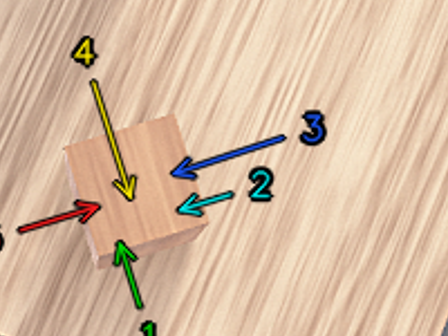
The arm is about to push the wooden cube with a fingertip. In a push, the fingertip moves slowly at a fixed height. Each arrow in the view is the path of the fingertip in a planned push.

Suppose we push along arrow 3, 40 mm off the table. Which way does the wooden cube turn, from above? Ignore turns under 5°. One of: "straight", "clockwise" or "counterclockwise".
straight
